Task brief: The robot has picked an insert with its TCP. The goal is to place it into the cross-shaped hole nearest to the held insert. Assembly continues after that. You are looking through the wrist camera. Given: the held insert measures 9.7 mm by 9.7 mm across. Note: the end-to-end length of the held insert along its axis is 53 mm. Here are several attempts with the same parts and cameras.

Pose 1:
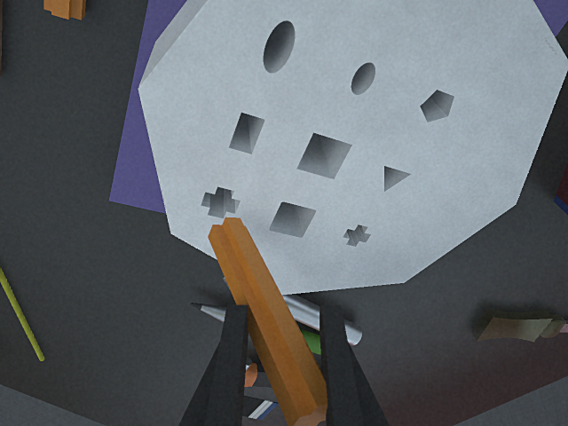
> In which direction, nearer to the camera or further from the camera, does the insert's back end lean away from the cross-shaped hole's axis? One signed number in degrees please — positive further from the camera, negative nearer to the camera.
5.1
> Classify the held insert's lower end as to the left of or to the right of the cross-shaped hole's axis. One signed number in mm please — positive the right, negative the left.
1.6
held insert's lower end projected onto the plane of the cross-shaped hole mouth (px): x=226, y=210
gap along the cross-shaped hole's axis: 9.3 mm

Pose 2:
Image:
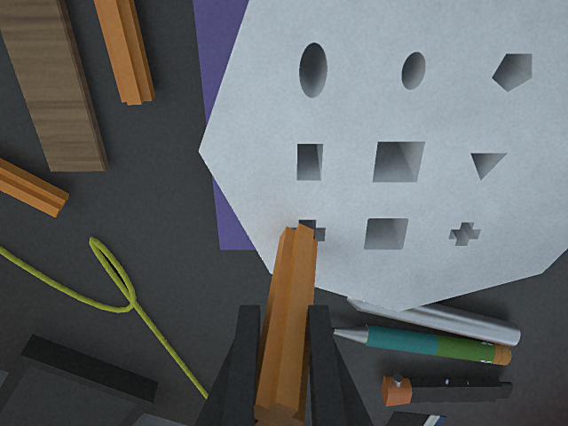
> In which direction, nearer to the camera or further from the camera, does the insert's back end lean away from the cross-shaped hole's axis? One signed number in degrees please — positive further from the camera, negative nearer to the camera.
-1.4
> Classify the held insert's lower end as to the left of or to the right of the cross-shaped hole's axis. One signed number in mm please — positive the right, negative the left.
-2.3
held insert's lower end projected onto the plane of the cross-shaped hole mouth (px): x=298, y=237
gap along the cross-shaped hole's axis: 0.7 mm

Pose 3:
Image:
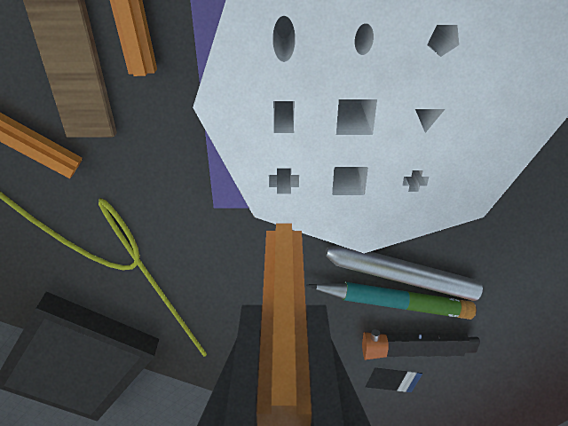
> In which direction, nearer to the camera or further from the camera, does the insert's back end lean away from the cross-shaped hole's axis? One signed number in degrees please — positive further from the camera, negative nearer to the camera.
0.0
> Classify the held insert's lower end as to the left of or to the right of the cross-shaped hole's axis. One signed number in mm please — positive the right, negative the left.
0.0
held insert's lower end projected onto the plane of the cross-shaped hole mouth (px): x=283, y=181
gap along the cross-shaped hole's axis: 29.8 mm

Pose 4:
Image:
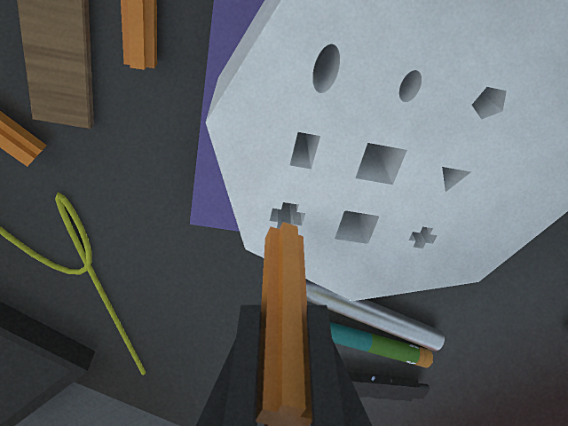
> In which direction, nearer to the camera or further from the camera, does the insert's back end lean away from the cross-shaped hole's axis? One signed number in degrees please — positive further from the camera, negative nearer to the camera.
0.0
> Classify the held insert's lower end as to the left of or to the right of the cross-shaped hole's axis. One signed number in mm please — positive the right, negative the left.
-1.3
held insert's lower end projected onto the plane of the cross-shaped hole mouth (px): x=282, y=212
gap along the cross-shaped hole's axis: 11.8 mm

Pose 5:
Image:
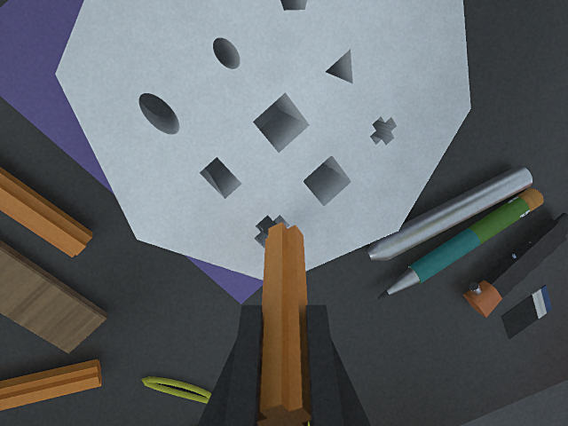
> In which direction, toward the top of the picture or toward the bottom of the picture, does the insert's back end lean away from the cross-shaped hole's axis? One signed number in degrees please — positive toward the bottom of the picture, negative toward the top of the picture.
13.0
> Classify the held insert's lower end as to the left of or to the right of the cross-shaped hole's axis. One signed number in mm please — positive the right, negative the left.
1.4
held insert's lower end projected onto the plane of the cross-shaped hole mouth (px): x=276, y=227
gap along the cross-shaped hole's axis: 7.1 mm

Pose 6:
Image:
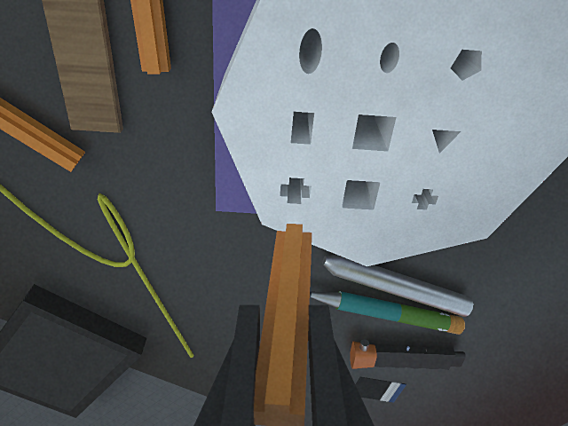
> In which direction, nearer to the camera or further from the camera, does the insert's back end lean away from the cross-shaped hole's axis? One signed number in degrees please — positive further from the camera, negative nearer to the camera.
-0.5
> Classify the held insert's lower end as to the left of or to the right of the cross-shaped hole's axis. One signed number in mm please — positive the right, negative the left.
-0.8
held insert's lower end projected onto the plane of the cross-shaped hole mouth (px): x=292, y=184
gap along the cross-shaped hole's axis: 27.9 mm
